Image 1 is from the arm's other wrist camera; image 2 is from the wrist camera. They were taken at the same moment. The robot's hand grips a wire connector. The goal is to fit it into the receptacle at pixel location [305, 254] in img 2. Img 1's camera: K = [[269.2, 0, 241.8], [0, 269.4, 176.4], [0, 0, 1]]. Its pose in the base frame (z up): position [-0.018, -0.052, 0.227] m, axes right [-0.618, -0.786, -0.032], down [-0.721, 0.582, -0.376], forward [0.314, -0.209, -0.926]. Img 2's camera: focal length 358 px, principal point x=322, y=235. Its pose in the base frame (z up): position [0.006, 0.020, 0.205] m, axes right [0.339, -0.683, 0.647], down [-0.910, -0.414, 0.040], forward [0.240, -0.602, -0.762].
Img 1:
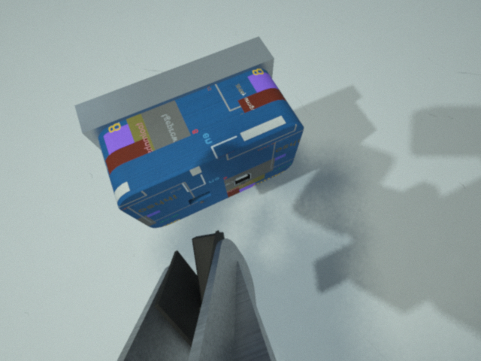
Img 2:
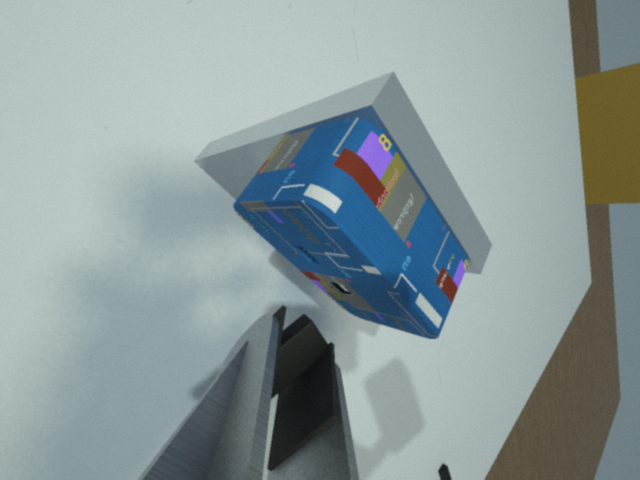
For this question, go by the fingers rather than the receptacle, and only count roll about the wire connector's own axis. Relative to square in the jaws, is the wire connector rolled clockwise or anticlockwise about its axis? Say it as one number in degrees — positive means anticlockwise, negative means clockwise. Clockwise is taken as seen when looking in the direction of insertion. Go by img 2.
-10
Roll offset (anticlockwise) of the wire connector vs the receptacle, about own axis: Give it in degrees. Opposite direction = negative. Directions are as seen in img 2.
7
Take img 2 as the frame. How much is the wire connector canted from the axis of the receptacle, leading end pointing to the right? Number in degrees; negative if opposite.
22
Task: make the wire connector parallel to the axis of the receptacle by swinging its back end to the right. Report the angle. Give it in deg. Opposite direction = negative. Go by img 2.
22
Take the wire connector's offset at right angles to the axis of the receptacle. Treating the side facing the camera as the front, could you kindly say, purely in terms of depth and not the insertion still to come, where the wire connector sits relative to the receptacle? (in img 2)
In front of it
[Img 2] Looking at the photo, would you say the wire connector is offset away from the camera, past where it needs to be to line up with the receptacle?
No
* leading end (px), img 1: x=207, y=234
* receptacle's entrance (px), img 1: x=199, y=198
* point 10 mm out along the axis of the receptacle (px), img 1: x=207, y=215
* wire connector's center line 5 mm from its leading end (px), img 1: x=210, y=248
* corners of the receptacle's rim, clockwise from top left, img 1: x=187, y=200, x=209, y=190, x=211, y=195, x=190, y=204
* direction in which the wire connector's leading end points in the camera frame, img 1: [-0.17, -0.98, 0.11]
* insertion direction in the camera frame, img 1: [-0.43, -0.83, 0.35]
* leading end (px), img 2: x=317, y=330
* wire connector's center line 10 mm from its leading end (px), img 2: x=289, y=354
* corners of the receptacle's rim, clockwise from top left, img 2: x=290, y=245, x=301, y=246, x=321, y=264, x=309, y=262
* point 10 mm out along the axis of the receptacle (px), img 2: x=291, y=277
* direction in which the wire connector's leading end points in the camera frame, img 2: [0.78, -0.57, 0.27]
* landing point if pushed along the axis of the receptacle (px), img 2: x=356, y=259
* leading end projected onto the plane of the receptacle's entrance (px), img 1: x=184, y=179
